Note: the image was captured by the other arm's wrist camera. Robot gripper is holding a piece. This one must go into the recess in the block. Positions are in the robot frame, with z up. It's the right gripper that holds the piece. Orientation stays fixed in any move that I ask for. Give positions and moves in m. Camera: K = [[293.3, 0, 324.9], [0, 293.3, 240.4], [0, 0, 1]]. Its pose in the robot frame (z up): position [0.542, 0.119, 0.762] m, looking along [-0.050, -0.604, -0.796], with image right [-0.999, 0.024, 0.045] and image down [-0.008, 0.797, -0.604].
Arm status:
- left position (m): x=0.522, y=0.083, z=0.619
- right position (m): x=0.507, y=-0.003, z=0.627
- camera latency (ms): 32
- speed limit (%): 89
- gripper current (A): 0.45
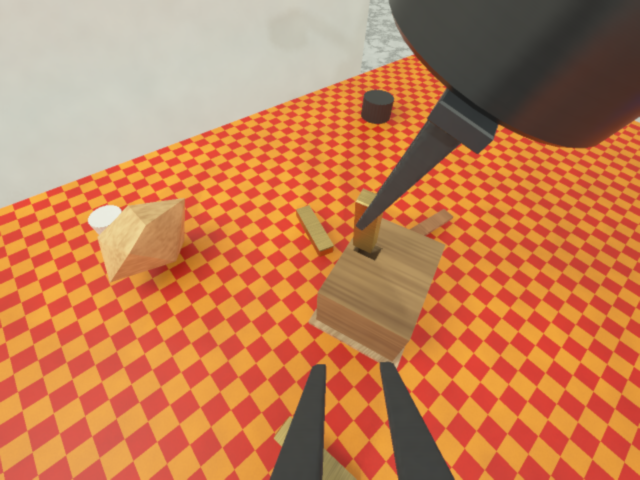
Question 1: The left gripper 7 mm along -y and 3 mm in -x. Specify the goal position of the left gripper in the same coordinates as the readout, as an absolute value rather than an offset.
x=0.519, y=0.076, z=0.619
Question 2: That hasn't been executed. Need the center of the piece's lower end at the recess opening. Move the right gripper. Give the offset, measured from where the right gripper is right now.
x=-0.003, y=0.002, z=-0.003
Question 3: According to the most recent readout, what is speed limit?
89%
